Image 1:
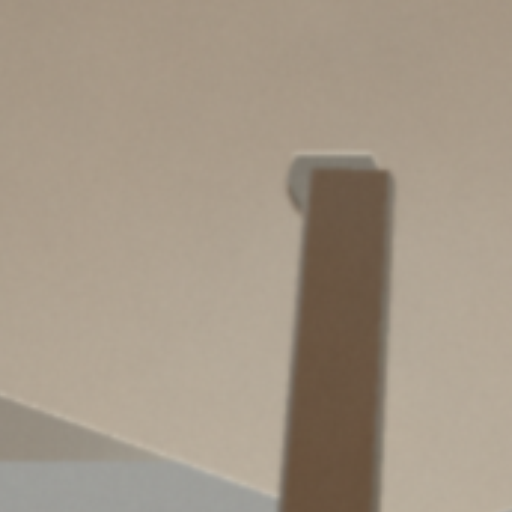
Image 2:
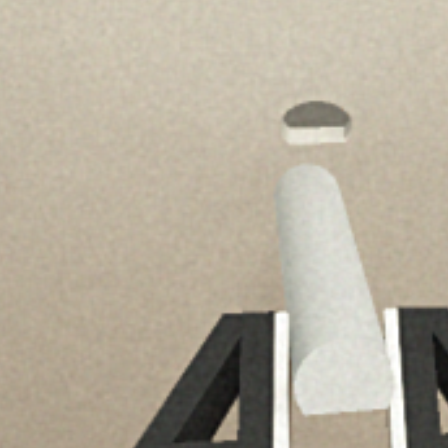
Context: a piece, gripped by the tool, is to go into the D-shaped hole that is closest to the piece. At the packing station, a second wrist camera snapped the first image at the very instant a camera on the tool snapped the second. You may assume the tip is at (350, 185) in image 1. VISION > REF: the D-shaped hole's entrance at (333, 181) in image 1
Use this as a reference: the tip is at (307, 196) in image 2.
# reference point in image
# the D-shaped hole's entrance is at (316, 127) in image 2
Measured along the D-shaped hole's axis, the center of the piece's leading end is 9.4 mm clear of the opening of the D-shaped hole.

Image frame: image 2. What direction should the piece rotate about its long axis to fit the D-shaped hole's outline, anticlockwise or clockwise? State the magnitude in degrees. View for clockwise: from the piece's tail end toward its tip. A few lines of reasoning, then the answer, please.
Across its tip, its midline runs from (274, 198) to (339, 194)
Matched to the D-shaped hole, that would run from (274, 198) to (339, 194)
So it's rolled about 0°
Final answer: 0°
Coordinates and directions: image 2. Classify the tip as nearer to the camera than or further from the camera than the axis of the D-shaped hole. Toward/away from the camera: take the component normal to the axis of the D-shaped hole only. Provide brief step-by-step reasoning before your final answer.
Image 2: tip at (307, 196), D-shaped hole at (316, 127)
Image 1: tip at (350, 185), D-shaped hole at (333, 181)
Let g be the gap along the axis, d the offset away from image 2's camera, and s the offset to the right in image 2
s ≈ -1.4 mm
In image 2 it looks 8.7 mm out along the axis: 0.72 g + 0.69 d = 8.7
In image 1 it looks 0.4 mm out along the axis: 0.31 g - 0.95 d - 0.05 s = 0.4
Solving: g = 9.5 mm, d = 2.7 mm
Final answer: Further
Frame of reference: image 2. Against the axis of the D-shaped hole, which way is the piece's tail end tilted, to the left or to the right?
Right
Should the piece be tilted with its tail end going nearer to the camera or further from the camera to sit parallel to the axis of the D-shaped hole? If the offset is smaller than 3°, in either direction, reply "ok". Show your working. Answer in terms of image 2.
If it were straight, the piece would be seen about 50° from end-on
It's seen about 16° from end-on
Its tail end leans 50 - 16 = 34° nearer to the camera, so its tip points further from the camera
Final answer: Further
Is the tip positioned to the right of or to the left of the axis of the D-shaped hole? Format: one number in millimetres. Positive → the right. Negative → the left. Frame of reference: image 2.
-1.4
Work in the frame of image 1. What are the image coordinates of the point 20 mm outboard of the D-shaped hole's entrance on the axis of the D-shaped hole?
(336, 252)
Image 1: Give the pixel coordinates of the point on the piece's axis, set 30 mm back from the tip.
(331, 472)
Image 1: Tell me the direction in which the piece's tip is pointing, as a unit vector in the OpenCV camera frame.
[0.06, -0.76, 0.65]
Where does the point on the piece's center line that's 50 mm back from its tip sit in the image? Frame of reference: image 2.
(337, 348)
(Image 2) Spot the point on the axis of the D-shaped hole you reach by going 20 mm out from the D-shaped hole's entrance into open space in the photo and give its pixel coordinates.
(319, 247)
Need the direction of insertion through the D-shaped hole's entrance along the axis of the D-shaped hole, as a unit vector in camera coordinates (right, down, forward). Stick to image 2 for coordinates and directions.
[-0.05, -0.80, 0.60]
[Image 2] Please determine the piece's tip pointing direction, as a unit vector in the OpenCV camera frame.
[-0.12, -0.33, 0.94]
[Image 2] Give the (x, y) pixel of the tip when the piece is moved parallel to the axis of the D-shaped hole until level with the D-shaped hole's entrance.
(306, 141)
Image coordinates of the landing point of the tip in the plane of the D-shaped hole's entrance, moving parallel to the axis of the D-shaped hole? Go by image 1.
(348, 155)
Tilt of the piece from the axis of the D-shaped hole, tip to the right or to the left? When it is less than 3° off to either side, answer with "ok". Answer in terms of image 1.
Right
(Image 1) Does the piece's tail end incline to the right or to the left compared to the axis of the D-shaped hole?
Left
